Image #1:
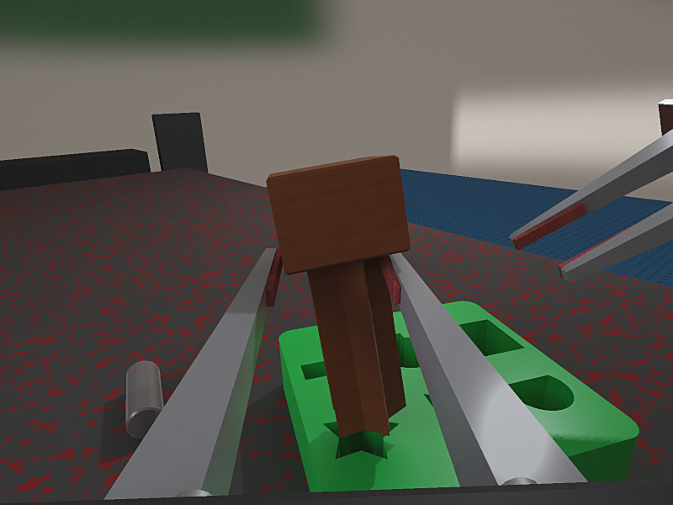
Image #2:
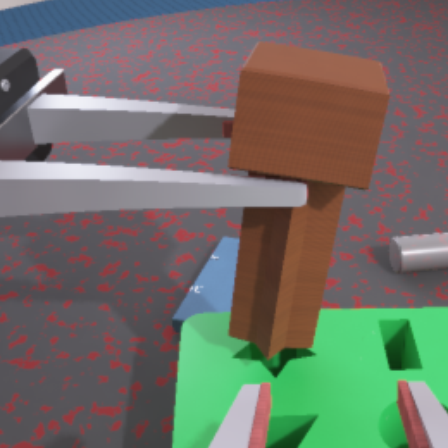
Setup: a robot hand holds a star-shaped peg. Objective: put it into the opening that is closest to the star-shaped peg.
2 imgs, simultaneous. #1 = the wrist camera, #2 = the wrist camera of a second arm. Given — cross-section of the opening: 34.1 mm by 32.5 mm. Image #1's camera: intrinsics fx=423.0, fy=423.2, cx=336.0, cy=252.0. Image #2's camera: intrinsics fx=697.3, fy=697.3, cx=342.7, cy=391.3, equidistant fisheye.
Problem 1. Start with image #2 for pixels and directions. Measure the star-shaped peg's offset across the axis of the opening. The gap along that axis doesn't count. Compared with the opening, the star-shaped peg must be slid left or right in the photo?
Right
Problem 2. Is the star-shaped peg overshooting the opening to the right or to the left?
left
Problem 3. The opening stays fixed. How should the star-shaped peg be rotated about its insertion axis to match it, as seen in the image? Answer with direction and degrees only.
counterclockwise 7 degrees
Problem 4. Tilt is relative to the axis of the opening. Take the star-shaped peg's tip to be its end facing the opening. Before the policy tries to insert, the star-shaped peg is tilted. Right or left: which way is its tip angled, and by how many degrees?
Left, 8 degrees
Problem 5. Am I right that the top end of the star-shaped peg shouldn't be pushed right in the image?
Yes
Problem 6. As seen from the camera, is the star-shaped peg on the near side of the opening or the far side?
near
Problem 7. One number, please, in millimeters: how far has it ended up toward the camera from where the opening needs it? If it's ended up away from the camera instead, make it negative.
+3.1 mm
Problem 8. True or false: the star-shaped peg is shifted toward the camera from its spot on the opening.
True
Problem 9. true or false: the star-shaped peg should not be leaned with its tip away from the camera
false
